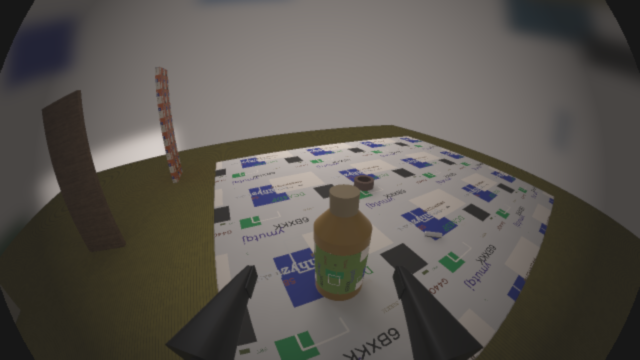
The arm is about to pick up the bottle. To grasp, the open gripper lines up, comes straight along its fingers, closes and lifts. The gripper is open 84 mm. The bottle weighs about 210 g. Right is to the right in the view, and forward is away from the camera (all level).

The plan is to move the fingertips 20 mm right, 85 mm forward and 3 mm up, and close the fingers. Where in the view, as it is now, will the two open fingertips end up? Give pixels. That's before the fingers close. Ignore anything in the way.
(299, 199) and (388, 198)

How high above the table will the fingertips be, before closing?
124 mm

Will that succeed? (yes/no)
yes

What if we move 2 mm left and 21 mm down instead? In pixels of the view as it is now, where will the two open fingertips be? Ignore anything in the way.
(259, 289) and (383, 291)

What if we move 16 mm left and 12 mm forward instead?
(238, 255) and (365, 259)

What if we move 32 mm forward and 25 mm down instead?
(271, 261) and (377, 261)

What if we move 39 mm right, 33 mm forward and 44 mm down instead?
(320, 276) and (414, 271)
